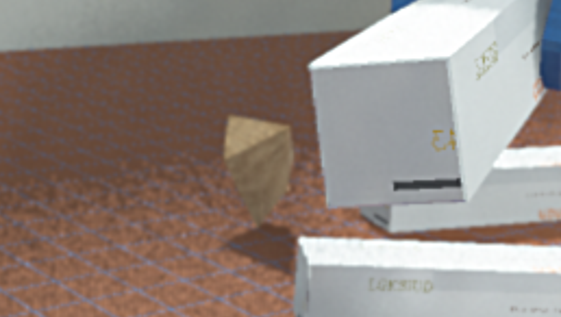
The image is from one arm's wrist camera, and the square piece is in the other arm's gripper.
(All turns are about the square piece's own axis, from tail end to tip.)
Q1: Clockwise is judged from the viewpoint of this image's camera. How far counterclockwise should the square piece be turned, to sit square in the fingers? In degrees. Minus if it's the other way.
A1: -15
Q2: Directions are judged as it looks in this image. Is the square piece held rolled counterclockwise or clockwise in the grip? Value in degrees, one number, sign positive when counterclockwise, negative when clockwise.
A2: 15
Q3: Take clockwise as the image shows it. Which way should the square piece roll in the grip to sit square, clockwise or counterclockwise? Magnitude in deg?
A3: clockwise, 15 deg
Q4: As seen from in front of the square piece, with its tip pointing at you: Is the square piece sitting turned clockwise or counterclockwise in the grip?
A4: counterclockwise
